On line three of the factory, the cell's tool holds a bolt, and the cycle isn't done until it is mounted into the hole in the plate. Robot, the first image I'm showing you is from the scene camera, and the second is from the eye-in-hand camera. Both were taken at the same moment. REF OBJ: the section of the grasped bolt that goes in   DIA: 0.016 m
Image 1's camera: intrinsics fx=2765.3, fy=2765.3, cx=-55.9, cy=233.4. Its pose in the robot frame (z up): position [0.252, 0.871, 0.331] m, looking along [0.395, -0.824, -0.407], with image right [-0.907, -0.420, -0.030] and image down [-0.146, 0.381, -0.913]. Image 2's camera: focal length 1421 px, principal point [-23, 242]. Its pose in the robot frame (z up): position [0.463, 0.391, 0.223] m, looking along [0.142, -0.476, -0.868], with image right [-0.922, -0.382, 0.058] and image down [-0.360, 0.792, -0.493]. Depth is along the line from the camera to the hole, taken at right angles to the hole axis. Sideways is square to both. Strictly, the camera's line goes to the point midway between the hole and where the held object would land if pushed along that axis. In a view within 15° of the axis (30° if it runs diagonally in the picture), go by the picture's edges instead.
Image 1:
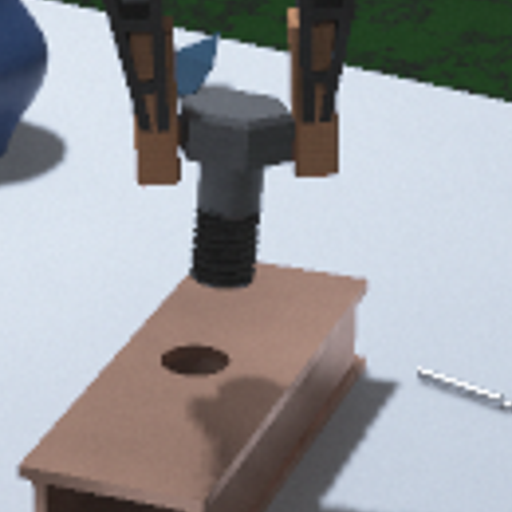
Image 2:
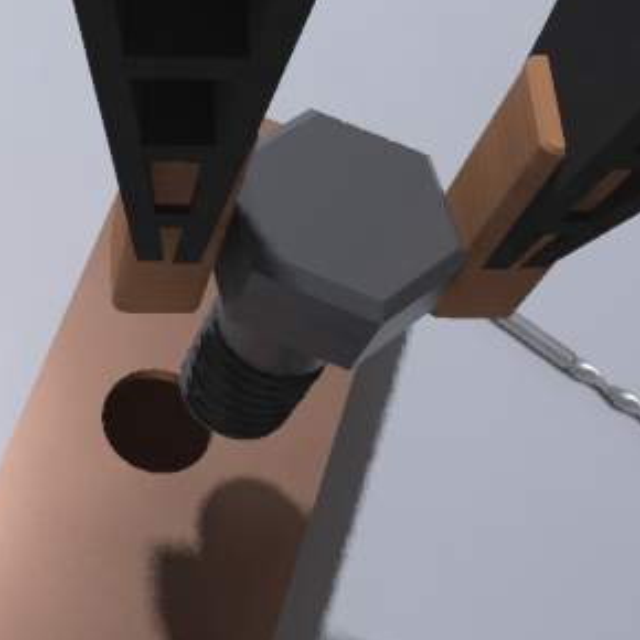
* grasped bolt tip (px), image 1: [221, 278]
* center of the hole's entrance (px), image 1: [195, 360]
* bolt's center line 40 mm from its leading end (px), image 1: [236, 119]
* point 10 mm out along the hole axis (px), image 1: [195, 323]
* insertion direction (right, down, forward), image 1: [0.03, 0.91, 0.41]
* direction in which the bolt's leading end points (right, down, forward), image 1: [-0.05, 0.94, 0.34]
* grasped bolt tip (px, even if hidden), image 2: [235, 389]
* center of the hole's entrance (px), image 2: [157, 420]
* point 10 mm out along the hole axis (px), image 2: [169, 393]
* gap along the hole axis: 25 mm
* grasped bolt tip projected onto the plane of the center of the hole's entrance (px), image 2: [199, 456]
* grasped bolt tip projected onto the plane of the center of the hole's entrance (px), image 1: [220, 370]
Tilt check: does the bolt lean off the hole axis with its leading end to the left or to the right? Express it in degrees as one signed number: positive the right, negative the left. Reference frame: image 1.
-4
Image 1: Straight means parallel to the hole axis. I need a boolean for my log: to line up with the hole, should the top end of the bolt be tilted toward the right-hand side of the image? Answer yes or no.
no
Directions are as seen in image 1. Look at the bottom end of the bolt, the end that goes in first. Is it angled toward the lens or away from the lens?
toward
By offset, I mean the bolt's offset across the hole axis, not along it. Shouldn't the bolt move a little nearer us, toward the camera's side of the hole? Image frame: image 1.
No
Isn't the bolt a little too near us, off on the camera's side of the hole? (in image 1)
Yes
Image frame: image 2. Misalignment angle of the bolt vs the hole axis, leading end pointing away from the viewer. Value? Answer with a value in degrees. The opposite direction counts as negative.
-6
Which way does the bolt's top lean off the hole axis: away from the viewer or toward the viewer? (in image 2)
away
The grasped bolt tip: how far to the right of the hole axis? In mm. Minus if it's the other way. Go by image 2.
8
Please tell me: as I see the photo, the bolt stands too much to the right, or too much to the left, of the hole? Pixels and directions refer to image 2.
Too much to the right
